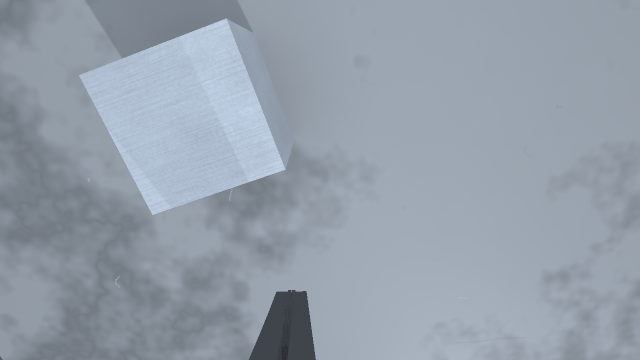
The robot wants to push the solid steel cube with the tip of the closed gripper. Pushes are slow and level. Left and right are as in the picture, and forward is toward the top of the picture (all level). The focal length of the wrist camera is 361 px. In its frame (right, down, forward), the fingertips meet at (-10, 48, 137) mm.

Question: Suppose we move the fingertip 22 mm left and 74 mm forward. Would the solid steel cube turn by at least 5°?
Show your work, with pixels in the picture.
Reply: The push goes from (292, 305) to (218, 107).
In the picture, it goes mostly up.
The center of mass is at (208, 114). Projected to the push's height, it's at (195, 120).
The push's line passes right of the center of mass.
Pushing up, right of the center of mass, turns it counterclockwise.
Answer: Yes

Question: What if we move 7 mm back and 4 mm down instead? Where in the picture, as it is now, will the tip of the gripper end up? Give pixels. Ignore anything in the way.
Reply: (293, 313)

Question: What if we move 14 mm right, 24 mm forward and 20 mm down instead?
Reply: (327, 224)
